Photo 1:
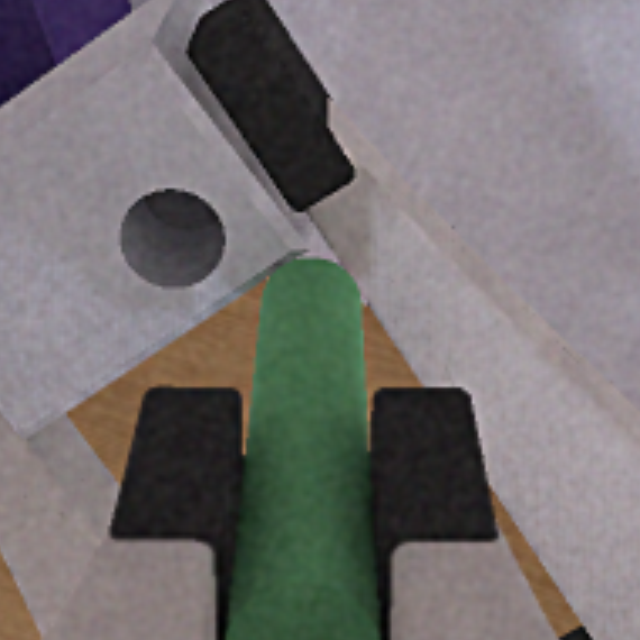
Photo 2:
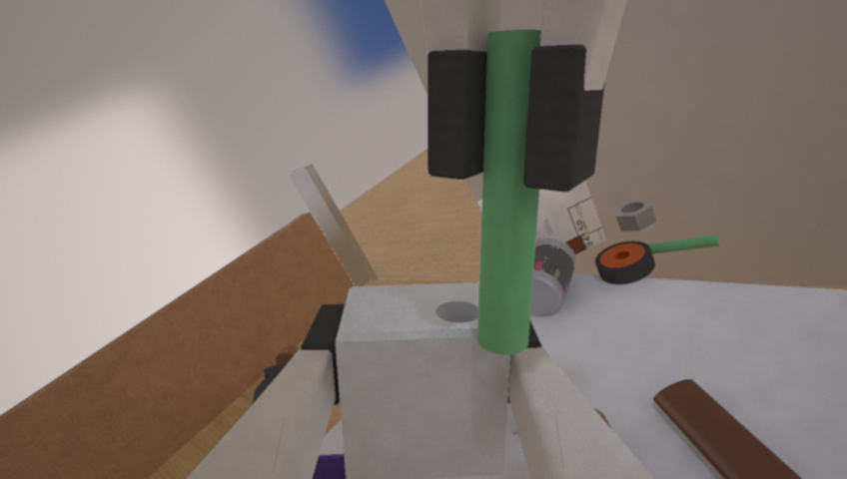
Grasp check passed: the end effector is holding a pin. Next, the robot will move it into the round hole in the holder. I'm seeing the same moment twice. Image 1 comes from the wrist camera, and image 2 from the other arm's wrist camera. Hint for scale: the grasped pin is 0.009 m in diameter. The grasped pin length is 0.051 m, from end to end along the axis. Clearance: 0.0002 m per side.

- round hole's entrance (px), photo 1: [172, 239]
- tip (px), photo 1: [311, 304]
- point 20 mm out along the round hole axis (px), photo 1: [145, 330]
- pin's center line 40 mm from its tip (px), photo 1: [305, 546]
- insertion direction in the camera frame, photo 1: [0.02, -0.29, 0.96]
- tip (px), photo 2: [502, 340]
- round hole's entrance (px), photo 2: [458, 311]
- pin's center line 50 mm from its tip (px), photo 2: [519, 40]
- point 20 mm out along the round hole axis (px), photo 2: [460, 217]
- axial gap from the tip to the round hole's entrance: 0.2 mm
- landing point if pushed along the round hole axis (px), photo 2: [502, 341]
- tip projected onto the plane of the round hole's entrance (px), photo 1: [311, 303]
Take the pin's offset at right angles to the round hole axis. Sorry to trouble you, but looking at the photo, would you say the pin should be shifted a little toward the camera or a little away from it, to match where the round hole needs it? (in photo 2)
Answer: away
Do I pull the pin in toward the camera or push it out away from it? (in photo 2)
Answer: Push it out away from the camera, 10.8 mm.
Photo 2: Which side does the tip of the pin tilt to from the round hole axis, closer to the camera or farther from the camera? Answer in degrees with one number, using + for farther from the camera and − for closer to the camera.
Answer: 0
